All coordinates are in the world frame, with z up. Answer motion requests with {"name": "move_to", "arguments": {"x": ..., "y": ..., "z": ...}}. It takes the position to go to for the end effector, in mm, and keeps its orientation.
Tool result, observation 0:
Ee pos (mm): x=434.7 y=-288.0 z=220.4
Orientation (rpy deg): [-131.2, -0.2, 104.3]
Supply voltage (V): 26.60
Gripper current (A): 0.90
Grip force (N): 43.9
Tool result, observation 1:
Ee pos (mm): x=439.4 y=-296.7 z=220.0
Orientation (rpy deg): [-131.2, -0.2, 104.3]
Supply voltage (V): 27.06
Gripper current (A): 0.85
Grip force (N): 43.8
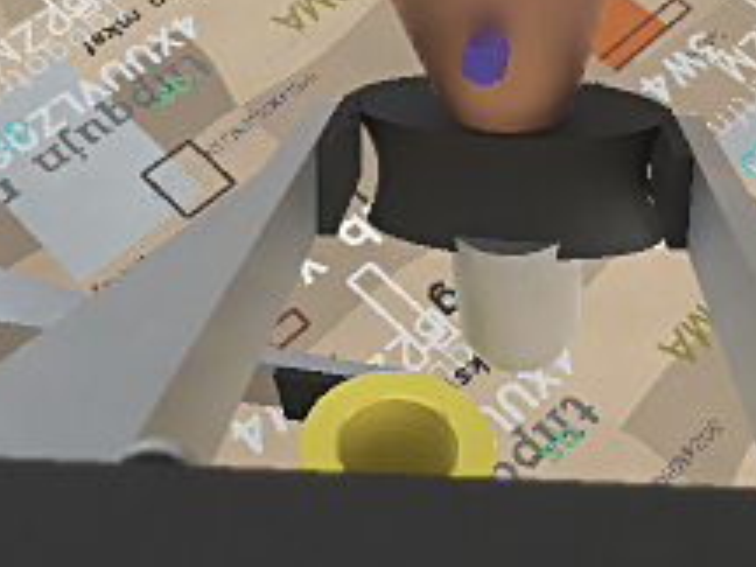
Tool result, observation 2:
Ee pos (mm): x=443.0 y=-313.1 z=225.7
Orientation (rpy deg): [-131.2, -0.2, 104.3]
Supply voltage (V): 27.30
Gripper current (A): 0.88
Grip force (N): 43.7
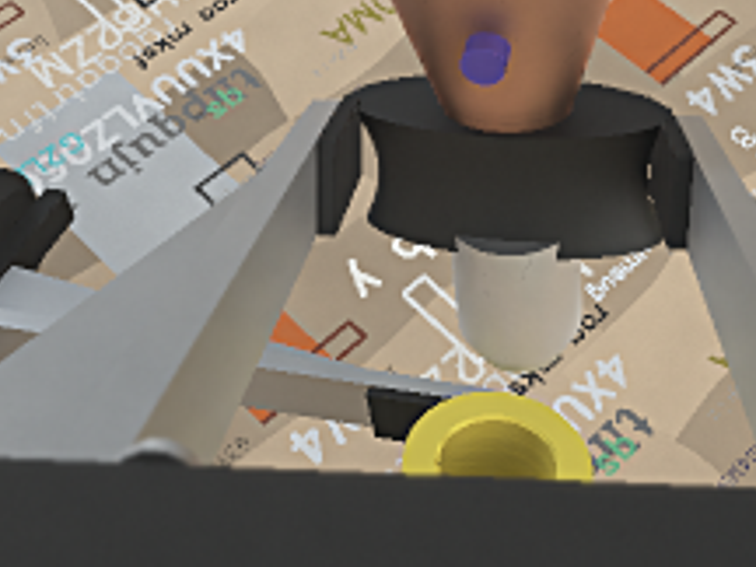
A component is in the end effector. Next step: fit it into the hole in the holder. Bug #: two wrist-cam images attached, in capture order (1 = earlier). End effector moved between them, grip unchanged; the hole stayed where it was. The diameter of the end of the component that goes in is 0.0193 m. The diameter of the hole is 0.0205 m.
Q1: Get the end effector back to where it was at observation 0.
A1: {"name": "move_to", "arguments": {"x": 434.7, "y": -288.0, "z": 220.4}}
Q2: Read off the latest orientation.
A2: [-131.2, -0.2, 104.3]
